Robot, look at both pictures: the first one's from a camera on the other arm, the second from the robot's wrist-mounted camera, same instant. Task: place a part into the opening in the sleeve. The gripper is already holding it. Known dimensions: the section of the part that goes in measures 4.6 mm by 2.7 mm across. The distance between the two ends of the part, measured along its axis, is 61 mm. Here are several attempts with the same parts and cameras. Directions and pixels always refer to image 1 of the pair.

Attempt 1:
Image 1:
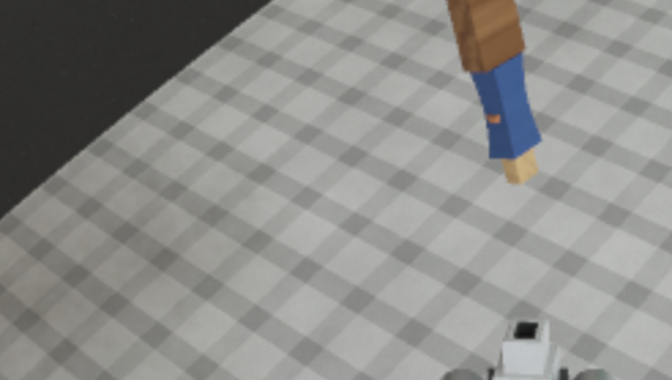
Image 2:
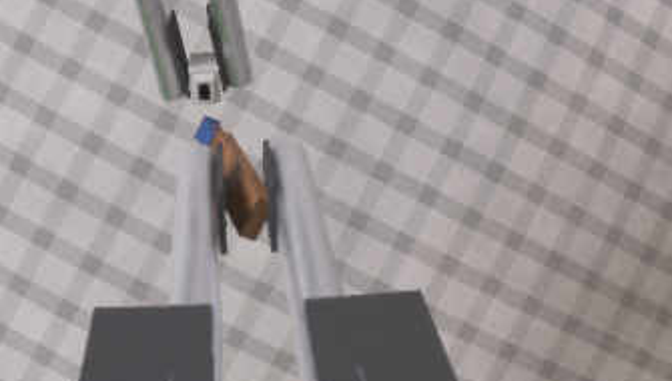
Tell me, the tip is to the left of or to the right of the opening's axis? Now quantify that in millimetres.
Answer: 0.1 mm right

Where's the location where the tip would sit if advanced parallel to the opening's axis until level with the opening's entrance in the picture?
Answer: (526, 330)

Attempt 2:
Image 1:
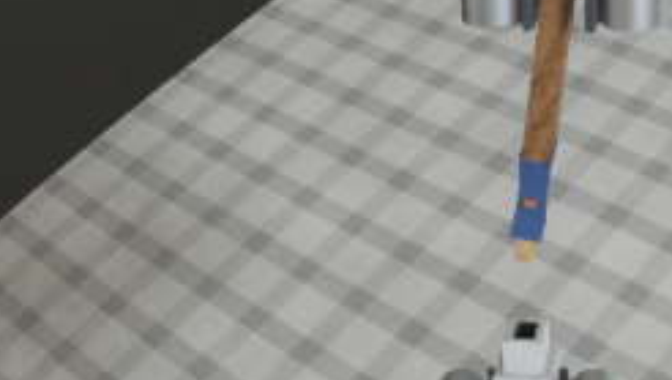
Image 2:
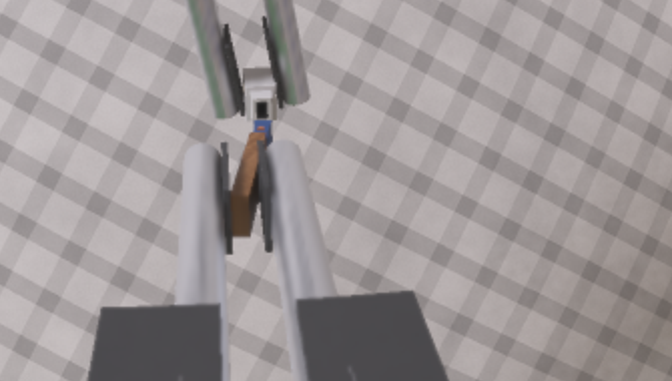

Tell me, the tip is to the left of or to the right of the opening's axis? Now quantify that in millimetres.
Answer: 0.1 mm right

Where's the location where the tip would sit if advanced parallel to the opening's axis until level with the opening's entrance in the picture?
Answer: (526, 330)

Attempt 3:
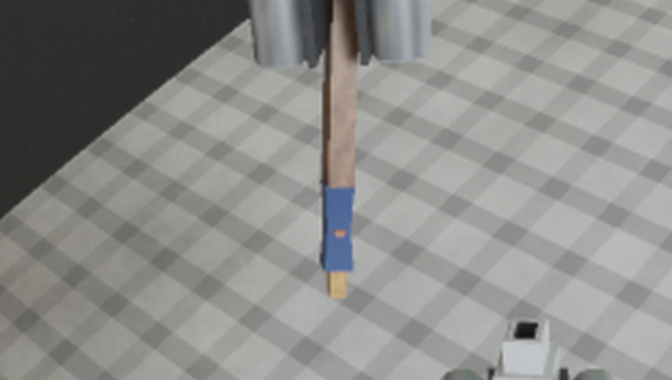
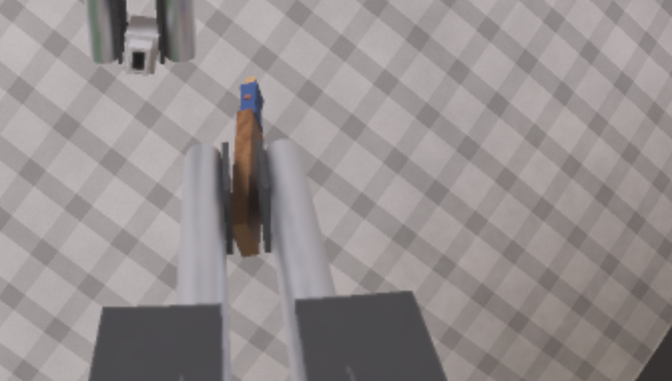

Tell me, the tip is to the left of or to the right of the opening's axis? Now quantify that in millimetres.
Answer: 30.5 mm left

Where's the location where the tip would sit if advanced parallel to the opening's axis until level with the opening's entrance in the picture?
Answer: (338, 315)

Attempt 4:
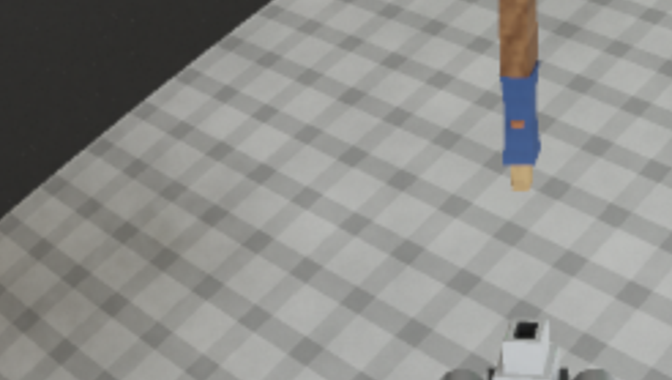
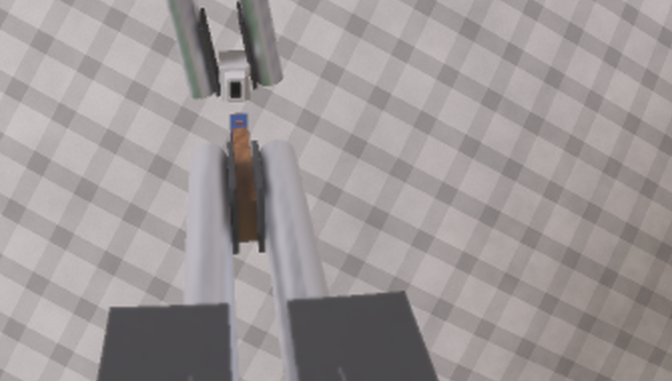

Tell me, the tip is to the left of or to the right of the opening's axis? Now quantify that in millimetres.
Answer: 0.0 mm

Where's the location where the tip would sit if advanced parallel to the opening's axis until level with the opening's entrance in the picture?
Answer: (525, 330)
